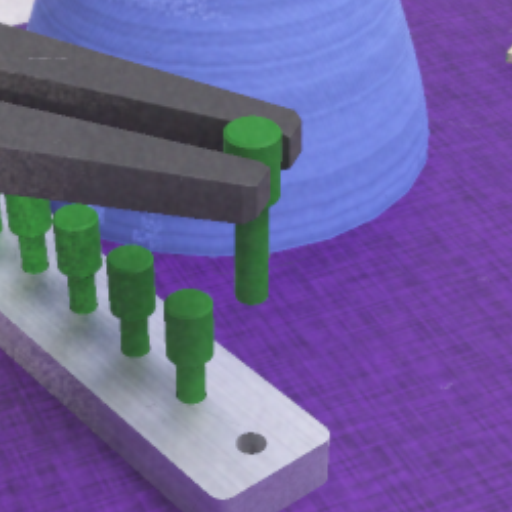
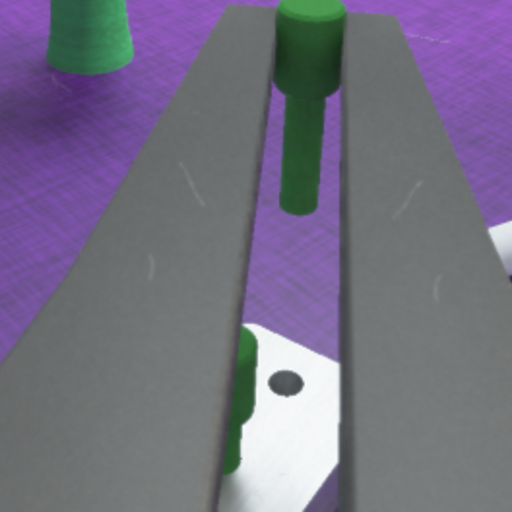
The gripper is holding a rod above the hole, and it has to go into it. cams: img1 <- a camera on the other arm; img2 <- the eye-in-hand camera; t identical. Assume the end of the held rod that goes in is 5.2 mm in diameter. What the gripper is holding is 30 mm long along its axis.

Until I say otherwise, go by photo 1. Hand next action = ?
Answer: It's lined up and straight, so push it straight in.
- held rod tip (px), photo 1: x=251, y=294
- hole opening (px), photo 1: x=251, y=443
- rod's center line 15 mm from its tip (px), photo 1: x=251, y=215
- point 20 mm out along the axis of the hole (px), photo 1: x=251, y=354
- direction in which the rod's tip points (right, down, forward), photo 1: [0.01, 0.73, 0.68]
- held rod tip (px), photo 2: x=298, y=204
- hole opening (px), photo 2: x=286, y=383
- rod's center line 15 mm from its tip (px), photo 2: x=305, y=108
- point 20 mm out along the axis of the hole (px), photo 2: x=293, y=276
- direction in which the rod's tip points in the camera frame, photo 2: [-0.05, 0.90, 0.43]
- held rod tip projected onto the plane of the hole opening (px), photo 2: x=286, y=383
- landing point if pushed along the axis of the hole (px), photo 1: x=251, y=443
